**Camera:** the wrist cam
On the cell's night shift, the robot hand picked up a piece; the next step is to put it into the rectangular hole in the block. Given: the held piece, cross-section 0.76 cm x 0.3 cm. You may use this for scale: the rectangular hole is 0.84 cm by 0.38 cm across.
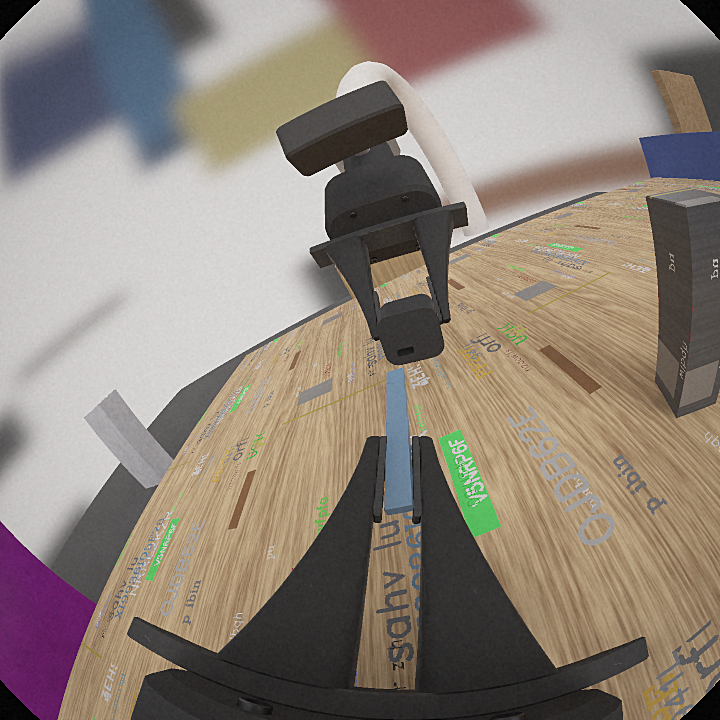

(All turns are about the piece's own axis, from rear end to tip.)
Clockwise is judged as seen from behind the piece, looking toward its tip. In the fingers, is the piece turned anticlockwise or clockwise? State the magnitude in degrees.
19° anticlockwise
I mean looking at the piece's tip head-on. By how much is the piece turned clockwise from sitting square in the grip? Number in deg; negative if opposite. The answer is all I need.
19
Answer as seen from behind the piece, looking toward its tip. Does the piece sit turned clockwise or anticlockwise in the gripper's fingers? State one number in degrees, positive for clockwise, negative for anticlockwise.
-19
